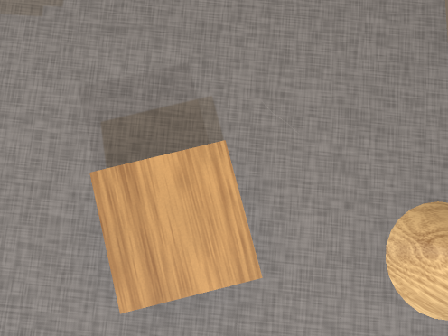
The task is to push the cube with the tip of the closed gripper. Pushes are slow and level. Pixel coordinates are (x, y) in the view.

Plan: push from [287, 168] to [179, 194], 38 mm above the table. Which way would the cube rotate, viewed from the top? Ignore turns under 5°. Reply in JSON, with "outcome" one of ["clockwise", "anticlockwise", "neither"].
{"outcome": "anticlockwise"}
